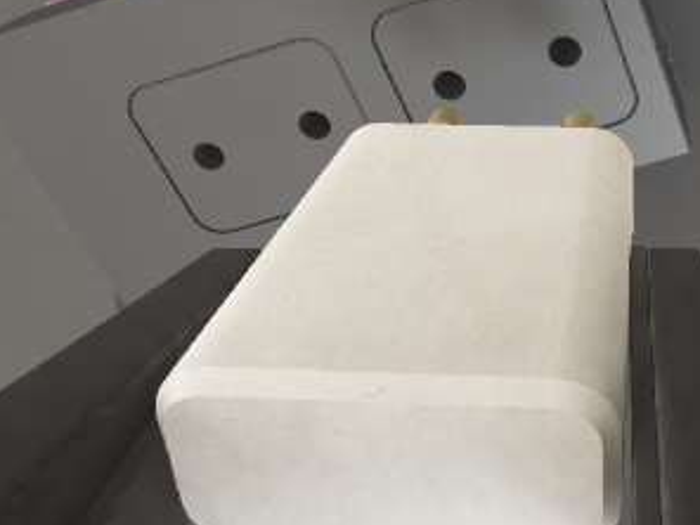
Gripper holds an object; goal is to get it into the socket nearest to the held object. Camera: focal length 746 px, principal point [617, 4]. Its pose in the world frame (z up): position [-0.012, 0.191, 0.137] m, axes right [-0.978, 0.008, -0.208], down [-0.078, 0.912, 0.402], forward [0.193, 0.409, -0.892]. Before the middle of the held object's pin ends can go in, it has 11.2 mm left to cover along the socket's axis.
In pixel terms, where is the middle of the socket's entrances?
[506, 69]
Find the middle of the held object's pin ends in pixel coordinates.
[513, 121]
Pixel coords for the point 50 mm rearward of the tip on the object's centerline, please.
[402, 430]
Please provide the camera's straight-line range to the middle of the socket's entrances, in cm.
11.6 cm
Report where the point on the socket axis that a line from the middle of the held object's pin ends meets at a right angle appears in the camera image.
[494, 103]
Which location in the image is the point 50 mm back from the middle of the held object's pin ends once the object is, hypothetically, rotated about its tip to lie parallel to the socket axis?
[424, 439]
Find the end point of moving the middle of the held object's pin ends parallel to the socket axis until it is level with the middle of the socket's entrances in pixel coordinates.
[523, 86]
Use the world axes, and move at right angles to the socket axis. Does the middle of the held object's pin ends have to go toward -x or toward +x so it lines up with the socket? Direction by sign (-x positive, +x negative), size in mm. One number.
-3
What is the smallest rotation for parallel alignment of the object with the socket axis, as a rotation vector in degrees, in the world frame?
[-1, -2, 0]
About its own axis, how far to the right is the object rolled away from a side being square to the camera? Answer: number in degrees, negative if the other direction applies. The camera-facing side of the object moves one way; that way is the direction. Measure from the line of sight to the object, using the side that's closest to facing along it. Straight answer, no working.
-20
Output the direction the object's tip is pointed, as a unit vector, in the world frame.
[0.17, 0.08, -0.98]
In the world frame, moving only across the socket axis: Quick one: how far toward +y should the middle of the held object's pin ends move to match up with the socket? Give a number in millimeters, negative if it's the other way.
-3
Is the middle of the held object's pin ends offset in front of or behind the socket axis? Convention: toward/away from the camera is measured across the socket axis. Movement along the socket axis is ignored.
behind
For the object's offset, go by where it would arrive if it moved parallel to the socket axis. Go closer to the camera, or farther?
Closer.
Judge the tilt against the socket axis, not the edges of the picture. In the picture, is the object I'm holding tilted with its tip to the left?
No
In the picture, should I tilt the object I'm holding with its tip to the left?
Yes
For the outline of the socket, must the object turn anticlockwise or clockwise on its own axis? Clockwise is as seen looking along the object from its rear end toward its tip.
anticlockwise
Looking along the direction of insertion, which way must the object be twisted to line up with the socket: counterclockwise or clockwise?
counterclockwise
